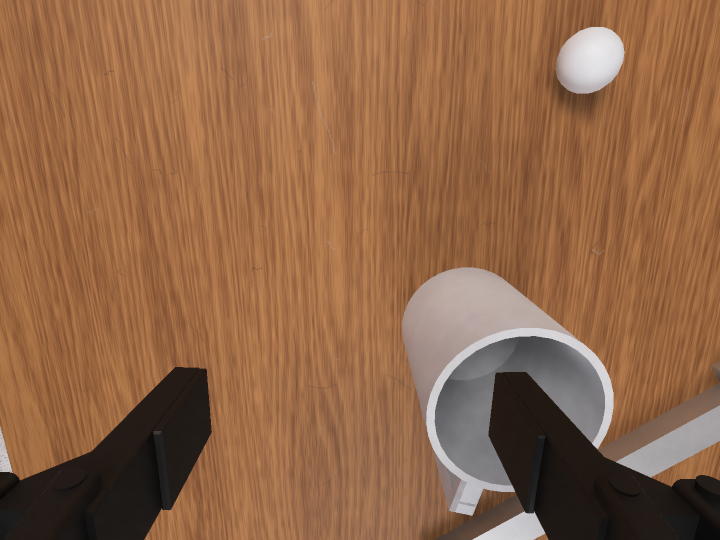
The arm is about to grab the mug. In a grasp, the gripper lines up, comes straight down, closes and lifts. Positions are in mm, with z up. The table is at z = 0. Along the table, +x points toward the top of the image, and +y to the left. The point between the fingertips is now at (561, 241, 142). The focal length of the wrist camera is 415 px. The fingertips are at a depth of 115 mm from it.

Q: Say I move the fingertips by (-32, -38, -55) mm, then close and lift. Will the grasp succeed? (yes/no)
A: yes
